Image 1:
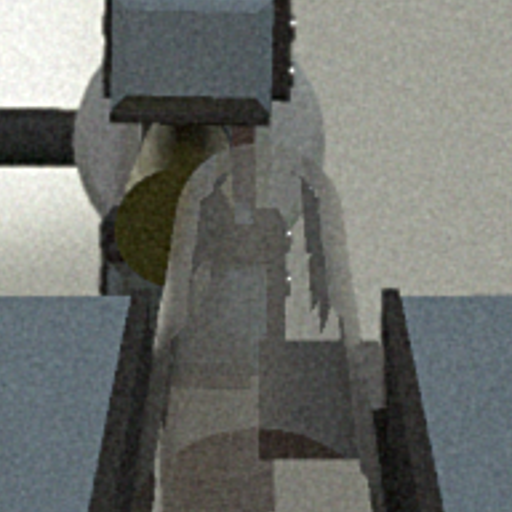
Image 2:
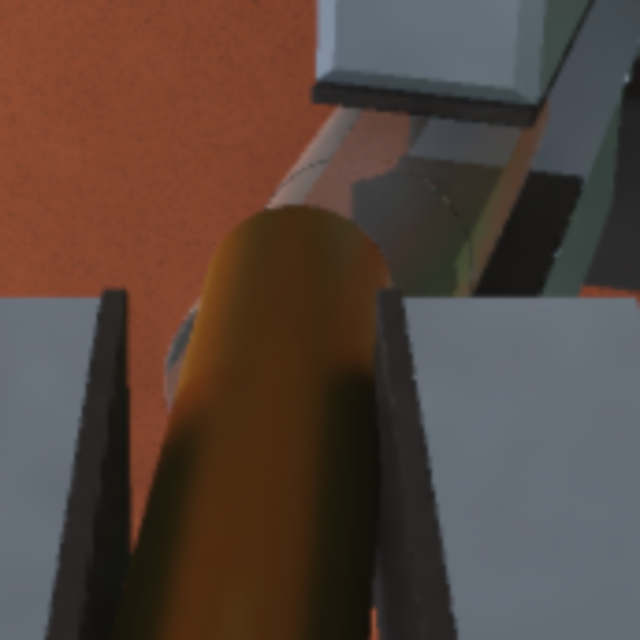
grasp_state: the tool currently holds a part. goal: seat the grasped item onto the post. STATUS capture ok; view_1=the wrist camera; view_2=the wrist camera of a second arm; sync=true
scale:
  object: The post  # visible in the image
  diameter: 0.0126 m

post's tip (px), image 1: (175, 228)
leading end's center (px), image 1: (259, 222)
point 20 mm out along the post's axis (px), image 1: (170, 264)
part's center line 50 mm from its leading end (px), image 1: (257, 455)
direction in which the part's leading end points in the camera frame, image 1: [-0.02, -0.34, 0.94]
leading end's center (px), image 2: (282, 397)
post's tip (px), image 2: (298, 292)
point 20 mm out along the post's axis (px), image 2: (315, 190)
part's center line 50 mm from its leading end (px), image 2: (427, 152)
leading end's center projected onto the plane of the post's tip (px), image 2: (280, 409)
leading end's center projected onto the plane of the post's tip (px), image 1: (259, 219)
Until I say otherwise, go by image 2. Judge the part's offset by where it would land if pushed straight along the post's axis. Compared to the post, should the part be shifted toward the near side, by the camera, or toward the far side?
Toward the near side, 8.8 mm.
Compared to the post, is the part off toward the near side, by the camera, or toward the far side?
Toward the far side, 8.8 mm.
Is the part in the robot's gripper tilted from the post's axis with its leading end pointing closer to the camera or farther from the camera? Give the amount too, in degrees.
farther, 3°
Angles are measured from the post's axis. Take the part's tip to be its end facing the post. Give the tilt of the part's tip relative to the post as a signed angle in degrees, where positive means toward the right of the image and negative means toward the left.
-11°
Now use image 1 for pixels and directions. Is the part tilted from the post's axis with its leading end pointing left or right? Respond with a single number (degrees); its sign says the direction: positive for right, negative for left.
2
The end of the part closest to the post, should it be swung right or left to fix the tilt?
It should be swung left.
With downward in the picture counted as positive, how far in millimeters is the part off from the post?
-0.9 mm
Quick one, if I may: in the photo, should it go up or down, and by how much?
Down, 0.9 mm
